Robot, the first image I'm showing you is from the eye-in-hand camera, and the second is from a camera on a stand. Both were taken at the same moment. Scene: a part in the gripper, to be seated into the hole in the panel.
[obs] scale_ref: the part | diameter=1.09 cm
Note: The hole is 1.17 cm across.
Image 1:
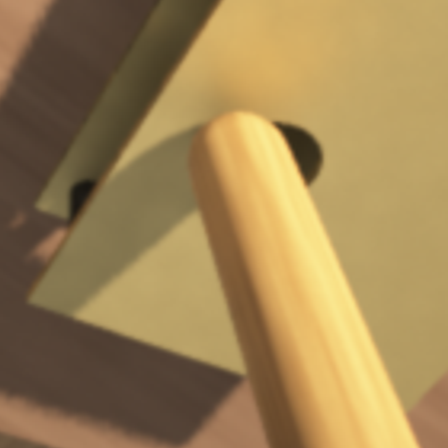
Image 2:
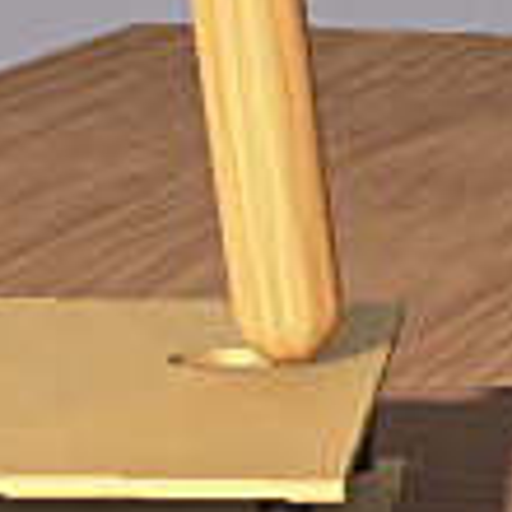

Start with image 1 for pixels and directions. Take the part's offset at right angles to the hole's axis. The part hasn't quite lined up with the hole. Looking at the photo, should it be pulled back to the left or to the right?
It should be pulled back to the right.

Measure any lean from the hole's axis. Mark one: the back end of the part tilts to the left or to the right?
right

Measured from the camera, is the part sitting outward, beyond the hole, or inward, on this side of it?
Inward

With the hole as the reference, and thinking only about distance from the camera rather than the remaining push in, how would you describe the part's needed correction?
Further from the camera

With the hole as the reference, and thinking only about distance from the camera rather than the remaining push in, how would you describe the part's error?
Closer to the camera than the target

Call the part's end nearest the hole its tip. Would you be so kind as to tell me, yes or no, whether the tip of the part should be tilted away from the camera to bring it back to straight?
Yes

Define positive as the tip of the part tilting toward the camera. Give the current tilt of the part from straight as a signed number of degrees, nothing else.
2

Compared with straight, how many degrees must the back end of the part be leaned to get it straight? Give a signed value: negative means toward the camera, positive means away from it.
-2°
